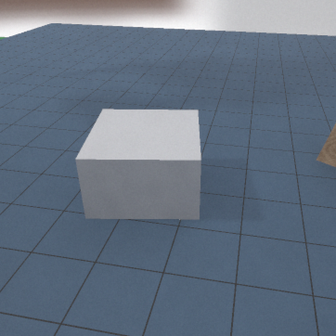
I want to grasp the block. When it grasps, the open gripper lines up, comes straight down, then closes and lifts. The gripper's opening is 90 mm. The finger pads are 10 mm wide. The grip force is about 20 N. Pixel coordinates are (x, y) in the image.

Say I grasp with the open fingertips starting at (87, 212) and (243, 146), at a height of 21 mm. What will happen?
It slips out as the fingers close.
